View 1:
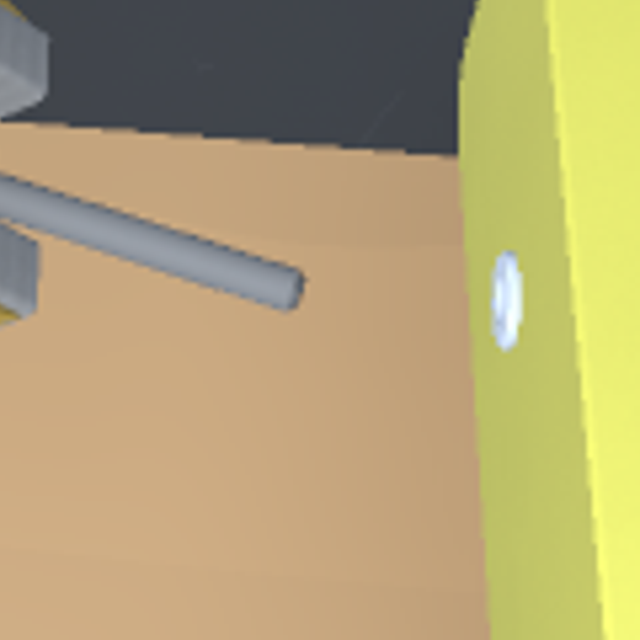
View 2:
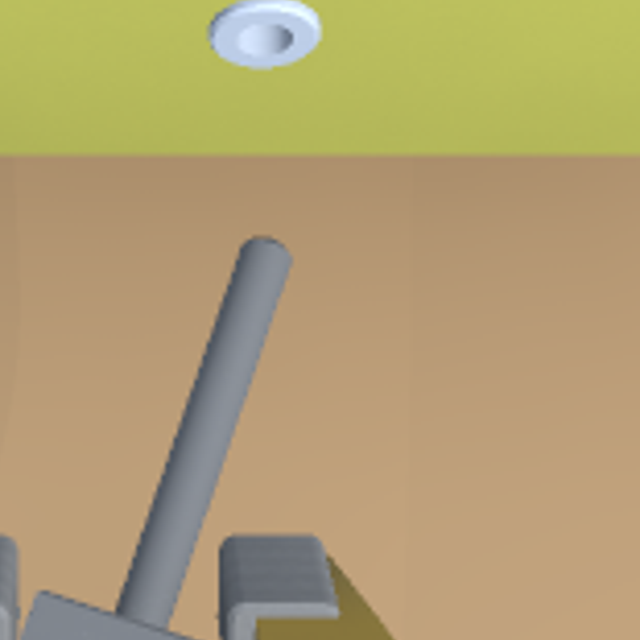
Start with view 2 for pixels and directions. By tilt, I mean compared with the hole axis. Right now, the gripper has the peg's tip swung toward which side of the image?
Right
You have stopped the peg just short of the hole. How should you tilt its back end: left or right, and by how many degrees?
Right, 19°
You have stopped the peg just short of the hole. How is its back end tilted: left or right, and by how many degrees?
Left, 19°
